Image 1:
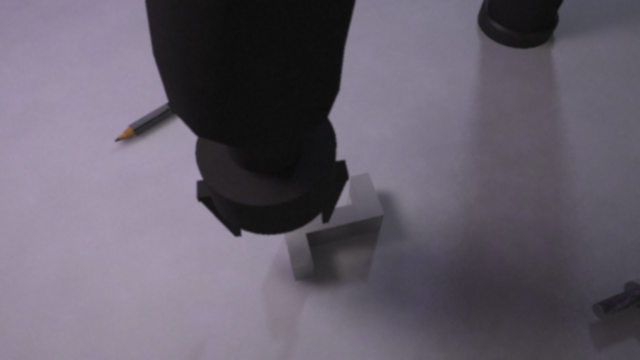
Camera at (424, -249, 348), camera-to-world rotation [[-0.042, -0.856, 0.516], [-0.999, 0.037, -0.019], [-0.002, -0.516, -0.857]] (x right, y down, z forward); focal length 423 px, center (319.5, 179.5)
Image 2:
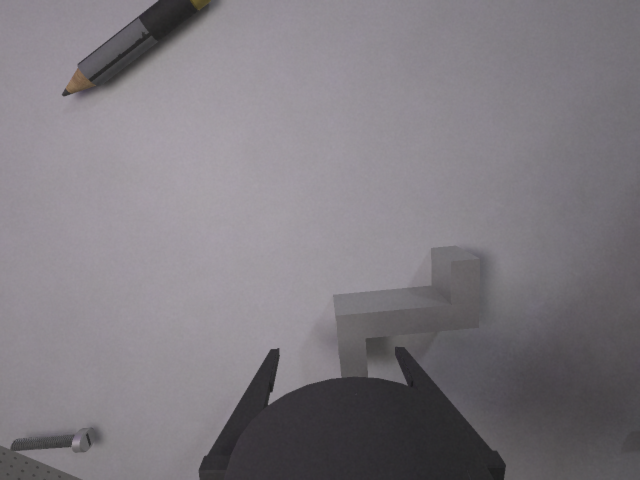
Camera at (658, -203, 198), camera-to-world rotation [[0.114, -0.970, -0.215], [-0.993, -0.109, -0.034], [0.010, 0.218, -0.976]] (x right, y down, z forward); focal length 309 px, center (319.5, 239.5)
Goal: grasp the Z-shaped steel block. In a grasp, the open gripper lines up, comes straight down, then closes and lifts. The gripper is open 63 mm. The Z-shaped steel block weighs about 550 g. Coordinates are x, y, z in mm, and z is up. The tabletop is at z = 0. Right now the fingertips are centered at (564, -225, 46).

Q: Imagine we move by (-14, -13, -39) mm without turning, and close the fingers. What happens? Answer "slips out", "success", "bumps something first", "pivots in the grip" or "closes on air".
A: success
